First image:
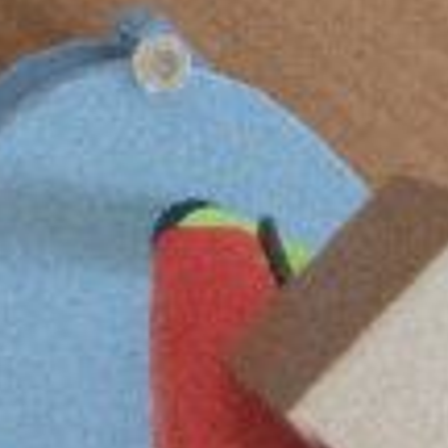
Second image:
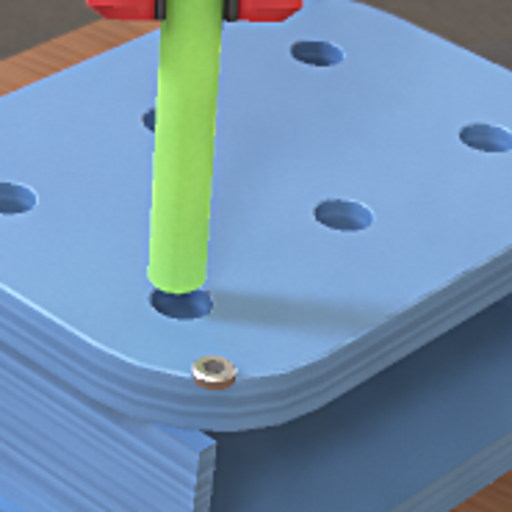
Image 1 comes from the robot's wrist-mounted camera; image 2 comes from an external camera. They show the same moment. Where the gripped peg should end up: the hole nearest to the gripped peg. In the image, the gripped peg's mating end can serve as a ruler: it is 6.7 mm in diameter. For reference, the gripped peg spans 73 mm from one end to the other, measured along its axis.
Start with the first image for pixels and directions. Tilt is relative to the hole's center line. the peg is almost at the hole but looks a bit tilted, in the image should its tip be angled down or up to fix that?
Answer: its tip should be angled up.
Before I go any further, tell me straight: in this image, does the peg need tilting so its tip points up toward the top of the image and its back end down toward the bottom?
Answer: Yes
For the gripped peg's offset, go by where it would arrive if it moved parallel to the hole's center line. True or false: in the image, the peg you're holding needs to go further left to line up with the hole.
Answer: True
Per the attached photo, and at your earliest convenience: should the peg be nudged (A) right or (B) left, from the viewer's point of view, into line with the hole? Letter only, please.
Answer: B
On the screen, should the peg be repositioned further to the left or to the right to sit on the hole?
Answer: It should be repositioned further to the left.
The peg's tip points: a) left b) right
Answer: a
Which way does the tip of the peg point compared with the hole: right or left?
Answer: Left
